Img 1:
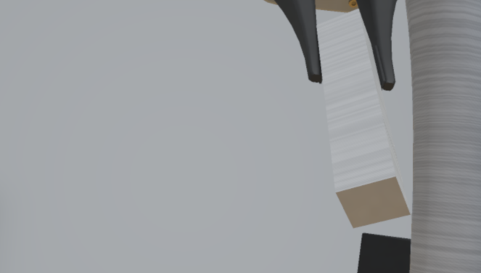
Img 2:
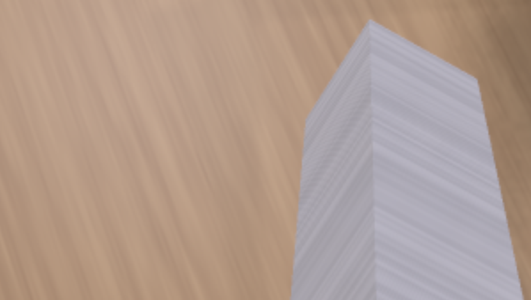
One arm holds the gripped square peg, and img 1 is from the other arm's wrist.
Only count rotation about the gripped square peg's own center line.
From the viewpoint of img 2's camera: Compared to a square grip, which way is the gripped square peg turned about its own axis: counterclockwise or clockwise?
clockwise
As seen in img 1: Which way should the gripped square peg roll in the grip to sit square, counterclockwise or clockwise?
clockwise
